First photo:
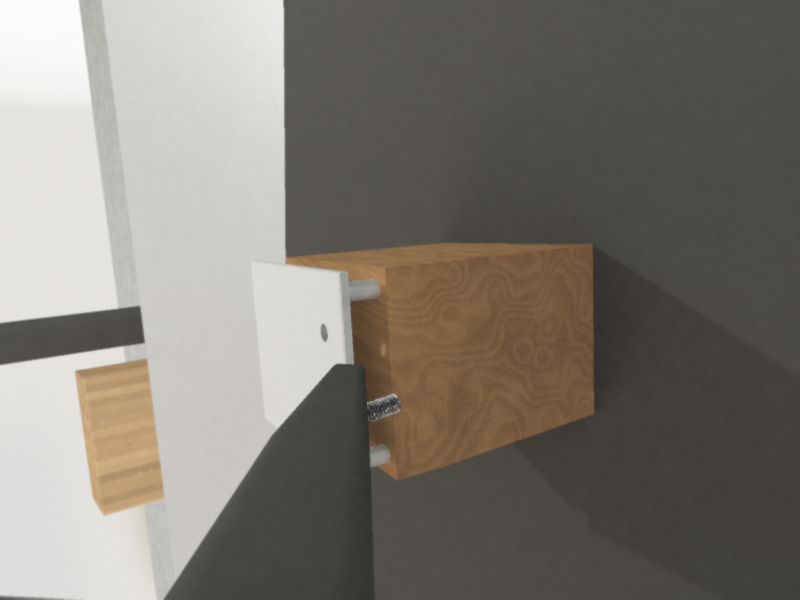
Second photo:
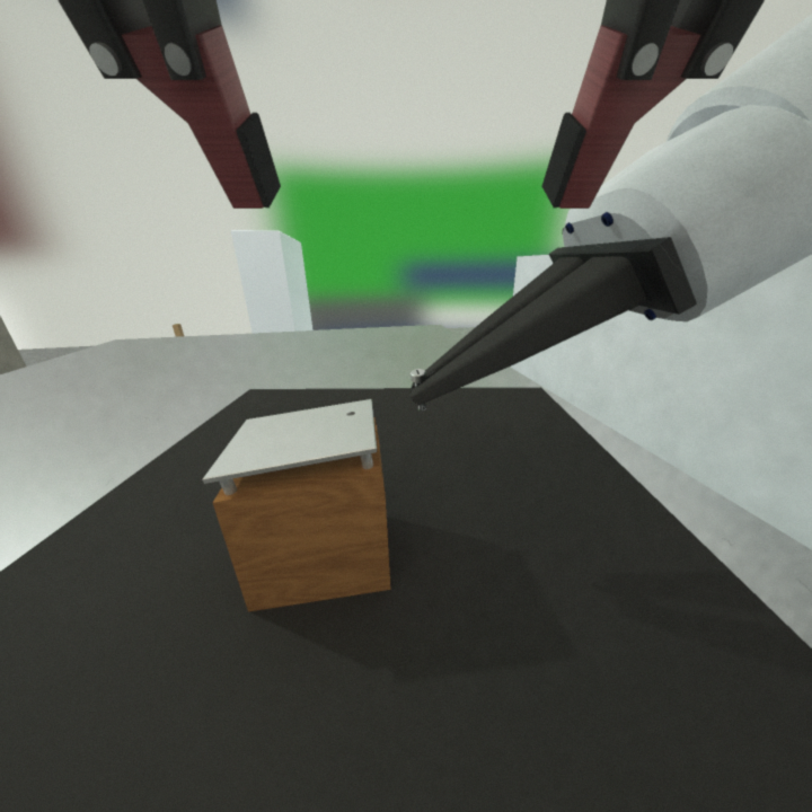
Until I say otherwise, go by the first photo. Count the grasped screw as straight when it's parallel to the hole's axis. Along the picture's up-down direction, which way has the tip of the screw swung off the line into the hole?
Upward
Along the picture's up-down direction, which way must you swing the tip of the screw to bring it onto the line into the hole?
Downward
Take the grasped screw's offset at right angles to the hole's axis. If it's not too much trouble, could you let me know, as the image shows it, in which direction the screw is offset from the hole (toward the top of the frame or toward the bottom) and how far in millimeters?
Toward the bottom of the frame, 18.8 mm
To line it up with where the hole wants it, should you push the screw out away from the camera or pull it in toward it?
Push out
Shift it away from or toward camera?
Away
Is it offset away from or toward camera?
Toward
